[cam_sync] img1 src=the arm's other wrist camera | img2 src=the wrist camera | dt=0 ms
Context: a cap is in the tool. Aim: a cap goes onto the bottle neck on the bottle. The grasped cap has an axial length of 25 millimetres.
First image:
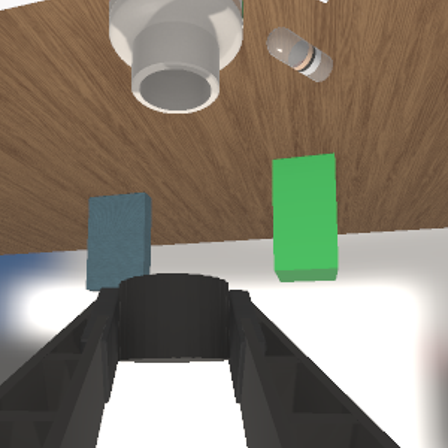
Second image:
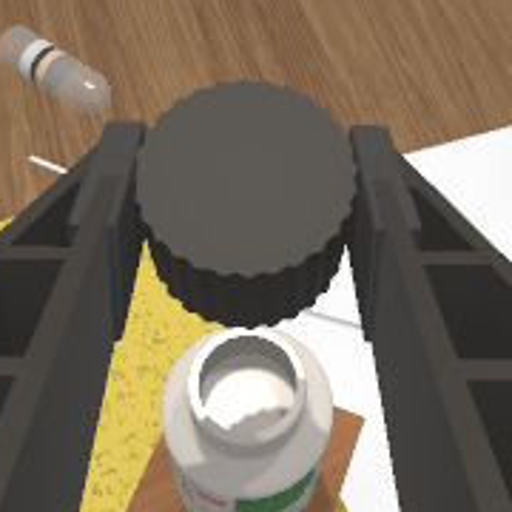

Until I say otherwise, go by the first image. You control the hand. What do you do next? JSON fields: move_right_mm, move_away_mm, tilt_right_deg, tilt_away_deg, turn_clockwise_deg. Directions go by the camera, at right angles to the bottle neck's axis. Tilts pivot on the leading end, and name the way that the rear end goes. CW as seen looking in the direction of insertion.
{"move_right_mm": -0.4, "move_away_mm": -6.7, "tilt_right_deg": -1, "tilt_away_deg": 3, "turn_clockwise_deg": 0}
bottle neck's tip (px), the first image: [175, 91]
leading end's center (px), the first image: [174, 285]
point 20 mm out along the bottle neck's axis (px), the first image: [174, 147]
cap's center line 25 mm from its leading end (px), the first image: [174, 360]
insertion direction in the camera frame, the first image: [0.01, -0.99, 0.13]
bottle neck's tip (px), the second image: [247, 382]
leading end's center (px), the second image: [247, 235]
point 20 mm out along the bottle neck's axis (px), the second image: [247, 354]
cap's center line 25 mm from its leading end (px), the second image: [245, 171]
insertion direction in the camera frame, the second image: [-0.04, 0.55, 0.83]
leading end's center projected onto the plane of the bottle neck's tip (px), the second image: [246, 356]
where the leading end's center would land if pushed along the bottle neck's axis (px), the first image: [176, 102]
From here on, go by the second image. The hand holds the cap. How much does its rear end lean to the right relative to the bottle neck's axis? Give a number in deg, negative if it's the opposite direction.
-1
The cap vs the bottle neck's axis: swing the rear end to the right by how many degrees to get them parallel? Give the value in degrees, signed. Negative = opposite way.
1
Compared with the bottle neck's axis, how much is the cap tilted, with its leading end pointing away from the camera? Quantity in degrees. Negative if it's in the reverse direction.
3
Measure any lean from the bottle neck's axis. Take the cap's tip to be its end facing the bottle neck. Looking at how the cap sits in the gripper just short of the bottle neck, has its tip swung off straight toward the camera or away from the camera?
Its tip has swung 3° away from the camera.
